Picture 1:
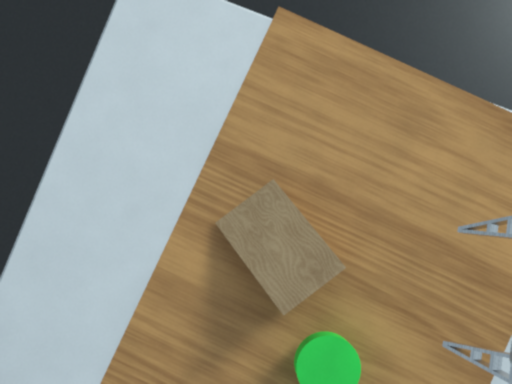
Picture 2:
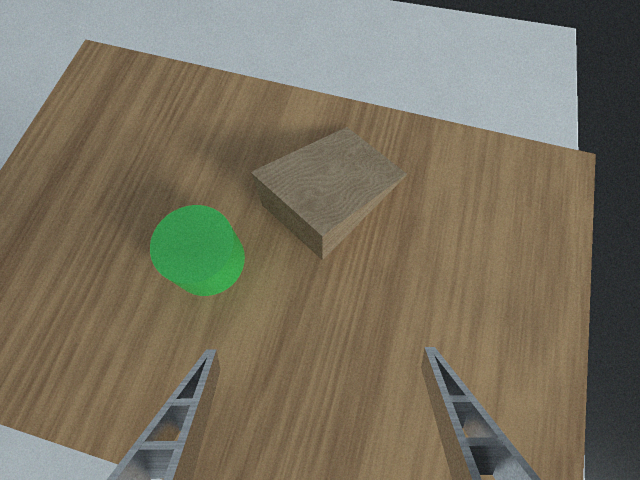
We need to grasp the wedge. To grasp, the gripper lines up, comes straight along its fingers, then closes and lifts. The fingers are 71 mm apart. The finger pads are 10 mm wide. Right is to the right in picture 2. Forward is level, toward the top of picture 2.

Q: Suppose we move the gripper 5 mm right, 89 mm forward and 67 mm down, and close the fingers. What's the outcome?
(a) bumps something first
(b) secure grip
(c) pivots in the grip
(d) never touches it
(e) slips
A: e

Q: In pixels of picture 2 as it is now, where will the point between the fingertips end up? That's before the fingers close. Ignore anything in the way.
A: (328, 208)

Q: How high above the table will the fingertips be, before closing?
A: 30 mm

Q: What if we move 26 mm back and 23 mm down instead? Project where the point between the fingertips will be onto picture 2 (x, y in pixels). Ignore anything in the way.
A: (320, 432)

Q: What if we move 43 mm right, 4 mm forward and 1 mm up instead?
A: (443, 347)

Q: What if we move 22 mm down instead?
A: (320, 361)

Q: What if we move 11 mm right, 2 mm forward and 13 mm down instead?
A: (349, 355)
